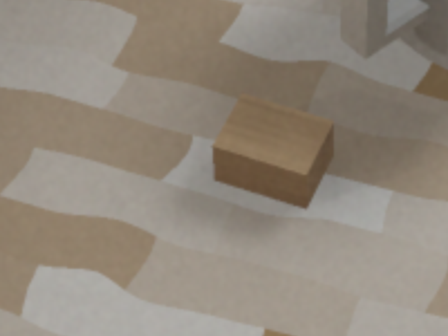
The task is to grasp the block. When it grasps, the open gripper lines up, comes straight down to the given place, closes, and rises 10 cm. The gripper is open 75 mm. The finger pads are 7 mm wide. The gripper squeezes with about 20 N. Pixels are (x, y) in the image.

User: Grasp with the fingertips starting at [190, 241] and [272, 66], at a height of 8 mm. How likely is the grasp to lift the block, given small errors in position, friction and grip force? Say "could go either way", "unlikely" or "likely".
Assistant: likely
